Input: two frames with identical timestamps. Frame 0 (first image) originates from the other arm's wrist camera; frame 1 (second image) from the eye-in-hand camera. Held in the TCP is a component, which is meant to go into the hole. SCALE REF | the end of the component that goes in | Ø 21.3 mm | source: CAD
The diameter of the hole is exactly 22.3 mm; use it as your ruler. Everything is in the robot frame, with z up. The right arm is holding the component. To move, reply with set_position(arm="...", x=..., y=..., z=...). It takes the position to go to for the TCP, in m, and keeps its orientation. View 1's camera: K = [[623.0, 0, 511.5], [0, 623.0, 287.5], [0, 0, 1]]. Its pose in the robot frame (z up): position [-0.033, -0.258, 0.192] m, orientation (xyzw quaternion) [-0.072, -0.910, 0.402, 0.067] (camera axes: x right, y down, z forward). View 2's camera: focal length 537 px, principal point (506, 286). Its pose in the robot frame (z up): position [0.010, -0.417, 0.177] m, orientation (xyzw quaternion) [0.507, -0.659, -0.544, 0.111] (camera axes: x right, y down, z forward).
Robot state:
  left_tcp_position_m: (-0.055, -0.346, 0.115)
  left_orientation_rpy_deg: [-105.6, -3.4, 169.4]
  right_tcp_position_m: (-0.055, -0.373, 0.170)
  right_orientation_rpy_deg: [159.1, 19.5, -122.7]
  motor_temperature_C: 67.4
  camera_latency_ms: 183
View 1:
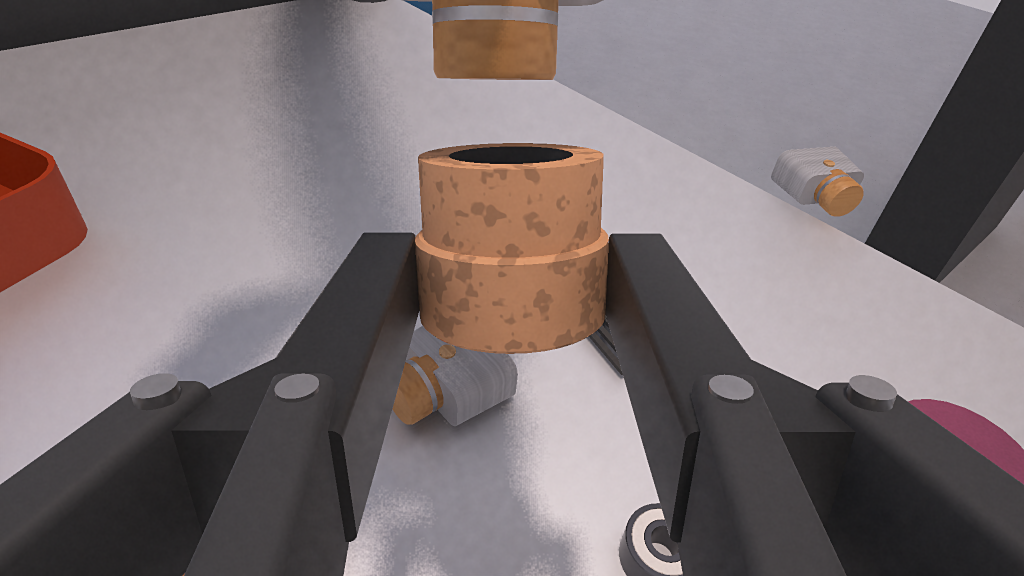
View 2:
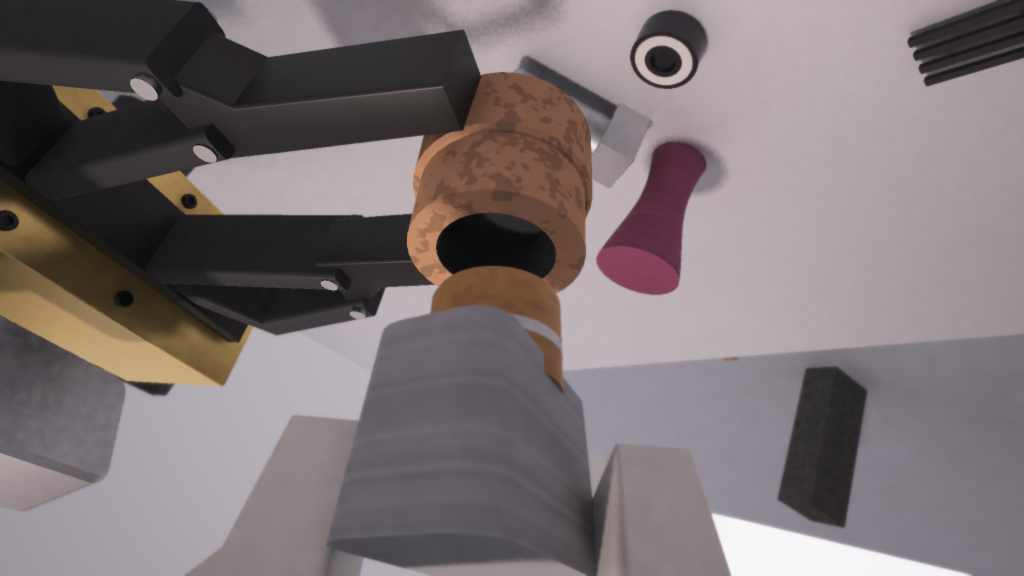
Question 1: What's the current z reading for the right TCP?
0.170 m
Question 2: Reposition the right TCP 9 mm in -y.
set_position(arm="right", x=-0.055, y=-0.382, z=0.170)
